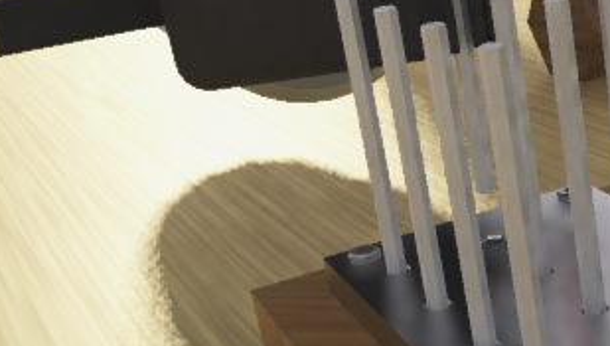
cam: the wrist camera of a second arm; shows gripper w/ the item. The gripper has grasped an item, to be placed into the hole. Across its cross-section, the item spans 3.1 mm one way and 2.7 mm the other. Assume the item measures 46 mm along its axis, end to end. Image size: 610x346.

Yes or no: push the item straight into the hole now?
Yes. It's lined up and straight, so push it straight in.
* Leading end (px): (485, 191)
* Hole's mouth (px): (493, 240)
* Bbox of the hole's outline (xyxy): [482, 236, 504, 244]
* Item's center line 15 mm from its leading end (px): (471, 99)
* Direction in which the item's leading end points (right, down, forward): [0.11, 0.92, 0.37]
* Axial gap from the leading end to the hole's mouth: 8 mm
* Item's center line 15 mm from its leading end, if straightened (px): (471, 99)
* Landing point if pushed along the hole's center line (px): (493, 240)
